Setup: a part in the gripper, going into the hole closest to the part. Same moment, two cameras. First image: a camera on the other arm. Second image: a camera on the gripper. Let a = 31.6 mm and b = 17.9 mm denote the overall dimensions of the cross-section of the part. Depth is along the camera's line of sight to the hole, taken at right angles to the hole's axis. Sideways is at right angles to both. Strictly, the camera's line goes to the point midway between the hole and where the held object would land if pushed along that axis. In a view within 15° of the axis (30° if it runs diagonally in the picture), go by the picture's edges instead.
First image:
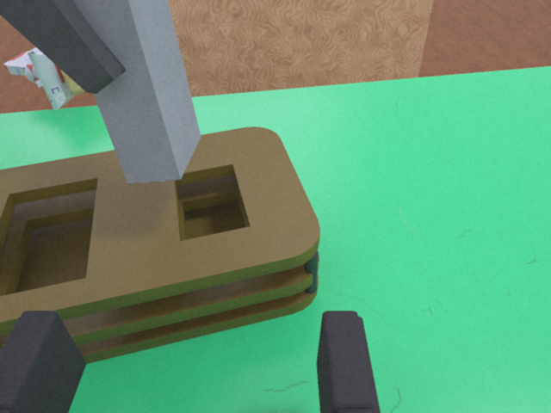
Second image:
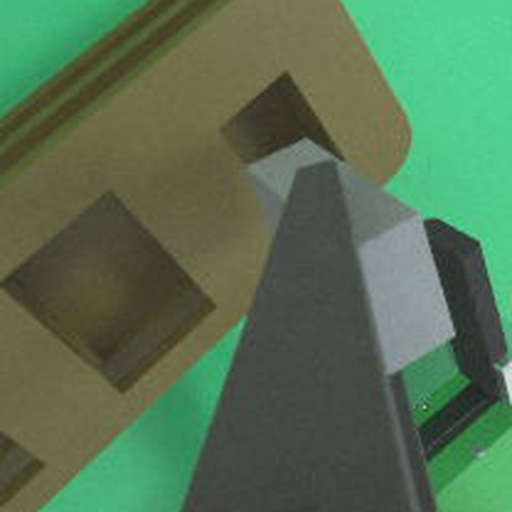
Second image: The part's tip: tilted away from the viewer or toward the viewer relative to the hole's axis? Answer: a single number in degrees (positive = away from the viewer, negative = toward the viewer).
9

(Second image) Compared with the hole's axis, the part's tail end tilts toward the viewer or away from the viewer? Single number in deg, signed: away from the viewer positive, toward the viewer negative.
-9

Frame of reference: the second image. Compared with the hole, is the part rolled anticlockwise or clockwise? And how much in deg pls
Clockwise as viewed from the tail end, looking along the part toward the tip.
clockwise, 16 degrees

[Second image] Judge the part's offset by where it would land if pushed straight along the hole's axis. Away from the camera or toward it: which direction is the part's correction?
Away from the camera.

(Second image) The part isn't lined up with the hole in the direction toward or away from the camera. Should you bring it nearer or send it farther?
Farther

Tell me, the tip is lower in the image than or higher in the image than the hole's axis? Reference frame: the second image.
lower

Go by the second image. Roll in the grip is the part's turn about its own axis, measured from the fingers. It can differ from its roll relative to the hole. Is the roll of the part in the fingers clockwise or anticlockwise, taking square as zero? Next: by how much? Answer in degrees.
0 degrees

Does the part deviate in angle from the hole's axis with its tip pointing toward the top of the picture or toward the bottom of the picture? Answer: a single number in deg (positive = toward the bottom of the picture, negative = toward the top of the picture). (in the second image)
0

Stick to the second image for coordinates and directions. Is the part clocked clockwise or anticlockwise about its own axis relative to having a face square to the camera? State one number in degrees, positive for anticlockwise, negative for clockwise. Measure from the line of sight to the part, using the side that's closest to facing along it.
-26
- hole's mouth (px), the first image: (209, 198)
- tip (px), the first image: (167, 159)
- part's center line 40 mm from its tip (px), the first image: (131, 41)
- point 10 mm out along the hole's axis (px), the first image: (204, 179)
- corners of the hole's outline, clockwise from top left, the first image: (173, 175), (232, 164), (250, 226), (180, 241)
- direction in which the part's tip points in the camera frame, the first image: [0.12, 0.82, 0.56]
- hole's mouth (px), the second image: (285, 146)
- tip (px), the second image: (293, 203)
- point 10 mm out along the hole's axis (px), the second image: (302, 158)
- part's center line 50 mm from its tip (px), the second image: (383, 279)
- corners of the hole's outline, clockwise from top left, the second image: (217, 129), (286, 69), (346, 161), (284, 217)
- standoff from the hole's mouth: 21.9 mm
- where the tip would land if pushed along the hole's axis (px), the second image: (256, 171)
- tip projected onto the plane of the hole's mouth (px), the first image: (180, 204)

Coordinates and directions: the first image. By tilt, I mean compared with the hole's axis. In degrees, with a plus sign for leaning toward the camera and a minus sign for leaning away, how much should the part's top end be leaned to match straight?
+9°
